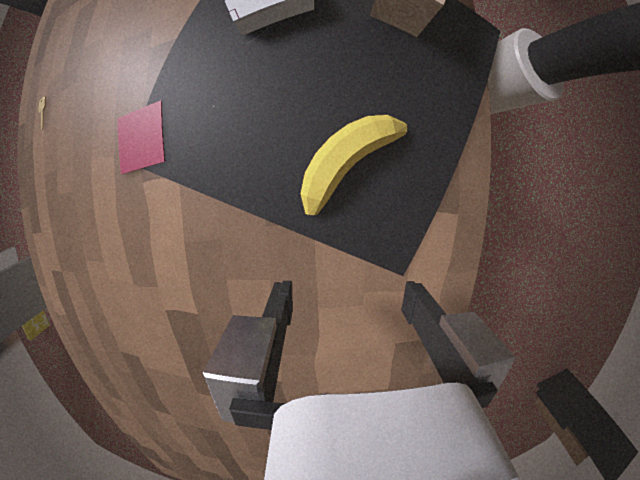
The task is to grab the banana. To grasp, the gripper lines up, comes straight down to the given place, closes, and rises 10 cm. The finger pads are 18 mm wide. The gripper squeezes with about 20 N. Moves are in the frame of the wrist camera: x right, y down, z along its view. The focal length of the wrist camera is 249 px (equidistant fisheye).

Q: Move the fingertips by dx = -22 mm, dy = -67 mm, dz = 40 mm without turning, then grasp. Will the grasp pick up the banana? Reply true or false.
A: false

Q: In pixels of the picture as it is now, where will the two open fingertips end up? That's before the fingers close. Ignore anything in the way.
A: (270, 196) and (359, 198)
